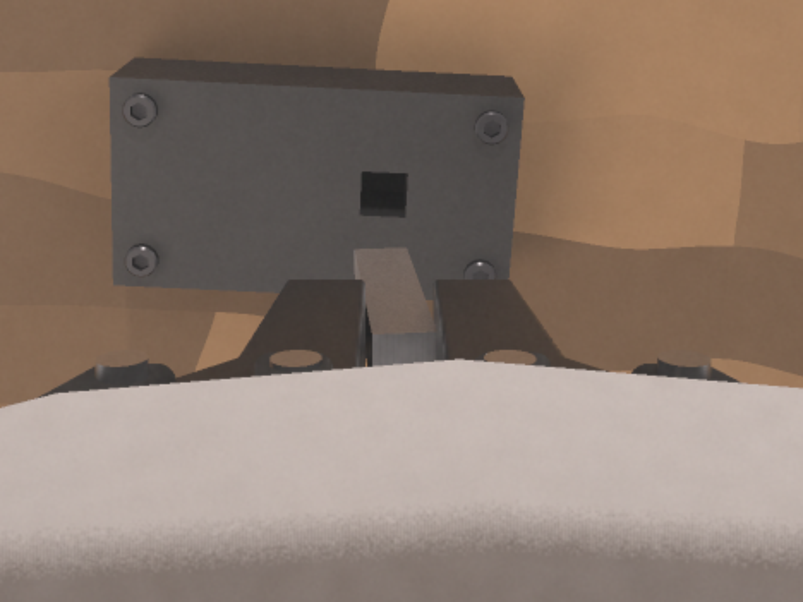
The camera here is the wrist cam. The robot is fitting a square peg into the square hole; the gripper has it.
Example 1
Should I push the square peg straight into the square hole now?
Not yet. Tilt the square peg's rear end 5.3° left and 2.4° away from the camera, pivoting on its tip. Twist it 3.0° clockwise, as seen from its rear end. Move the square peg 0.6 mm away from the camera. Then push it straight in.
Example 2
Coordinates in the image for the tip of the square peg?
x=380, y=273
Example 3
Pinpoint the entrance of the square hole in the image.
x=383, y=194
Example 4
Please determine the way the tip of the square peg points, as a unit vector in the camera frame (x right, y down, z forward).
[-0.10, -0.22, 0.97]
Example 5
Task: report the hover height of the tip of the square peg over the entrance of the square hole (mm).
39.3
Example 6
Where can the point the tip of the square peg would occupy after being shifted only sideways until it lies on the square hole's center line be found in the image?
x=383, y=277
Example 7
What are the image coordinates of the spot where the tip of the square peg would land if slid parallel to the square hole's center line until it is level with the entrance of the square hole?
x=381, y=191
